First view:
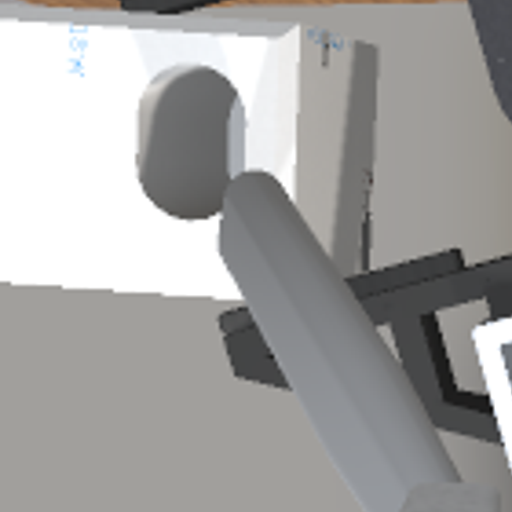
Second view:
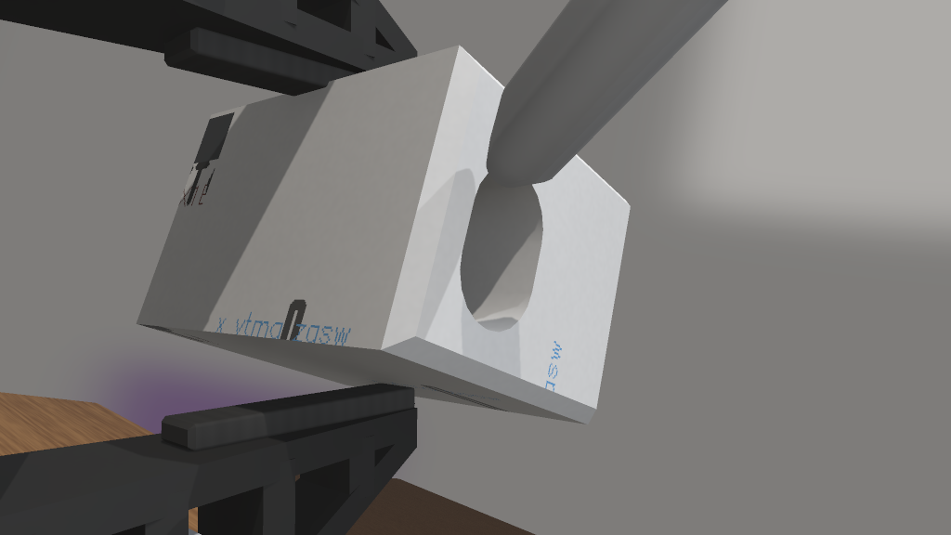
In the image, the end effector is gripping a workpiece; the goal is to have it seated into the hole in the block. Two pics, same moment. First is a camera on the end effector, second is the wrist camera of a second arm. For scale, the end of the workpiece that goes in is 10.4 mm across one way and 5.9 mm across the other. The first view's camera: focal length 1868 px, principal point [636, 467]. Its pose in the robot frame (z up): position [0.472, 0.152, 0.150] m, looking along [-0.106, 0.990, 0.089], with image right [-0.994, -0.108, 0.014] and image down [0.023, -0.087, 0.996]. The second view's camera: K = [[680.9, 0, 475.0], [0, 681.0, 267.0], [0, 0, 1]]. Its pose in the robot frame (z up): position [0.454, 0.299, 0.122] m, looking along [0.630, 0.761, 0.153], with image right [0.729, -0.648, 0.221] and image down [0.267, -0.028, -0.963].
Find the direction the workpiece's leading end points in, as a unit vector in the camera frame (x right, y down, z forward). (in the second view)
[-0.45, 0.44, 0.78]
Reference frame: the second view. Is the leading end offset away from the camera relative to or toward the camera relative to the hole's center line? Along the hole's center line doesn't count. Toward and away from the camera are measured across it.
toward
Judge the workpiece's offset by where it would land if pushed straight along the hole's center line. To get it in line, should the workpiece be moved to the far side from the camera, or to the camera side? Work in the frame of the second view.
To the far side from the camera, 2.9 mm.
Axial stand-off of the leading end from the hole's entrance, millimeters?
3.1 mm
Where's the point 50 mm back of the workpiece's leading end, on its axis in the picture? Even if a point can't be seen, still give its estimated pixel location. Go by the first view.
[379, 435]
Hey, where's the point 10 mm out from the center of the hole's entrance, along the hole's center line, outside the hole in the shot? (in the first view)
[160, 142]
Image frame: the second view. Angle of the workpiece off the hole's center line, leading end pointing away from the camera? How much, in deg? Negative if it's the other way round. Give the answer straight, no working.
17
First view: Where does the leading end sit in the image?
[241, 205]
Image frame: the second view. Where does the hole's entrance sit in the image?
[504, 248]
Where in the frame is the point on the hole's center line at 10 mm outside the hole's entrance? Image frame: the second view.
[600, 245]
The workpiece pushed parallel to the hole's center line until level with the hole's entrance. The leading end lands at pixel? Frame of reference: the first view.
[249, 204]
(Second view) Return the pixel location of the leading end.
[506, 158]
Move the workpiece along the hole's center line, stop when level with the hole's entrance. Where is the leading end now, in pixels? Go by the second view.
[478, 161]
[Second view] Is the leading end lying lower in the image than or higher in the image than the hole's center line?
higher
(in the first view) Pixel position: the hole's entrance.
[190, 142]
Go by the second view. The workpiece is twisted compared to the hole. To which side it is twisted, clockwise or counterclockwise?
Clockwise
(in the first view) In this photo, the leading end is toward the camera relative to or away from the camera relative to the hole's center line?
toward
